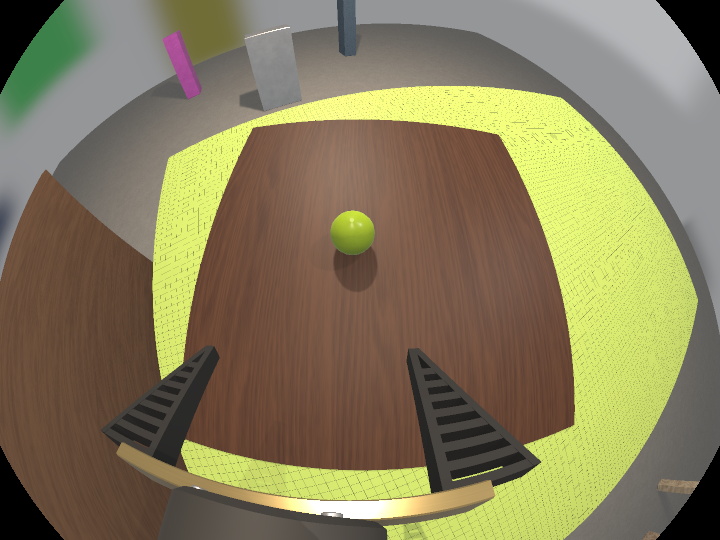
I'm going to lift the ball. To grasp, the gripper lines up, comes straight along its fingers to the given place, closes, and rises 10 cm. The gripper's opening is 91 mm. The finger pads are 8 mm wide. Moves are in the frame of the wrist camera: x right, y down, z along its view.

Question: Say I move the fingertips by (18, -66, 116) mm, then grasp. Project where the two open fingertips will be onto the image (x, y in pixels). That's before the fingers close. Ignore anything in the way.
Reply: (302, 240) and (403, 238)

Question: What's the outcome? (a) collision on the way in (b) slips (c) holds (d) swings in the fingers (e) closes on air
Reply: b
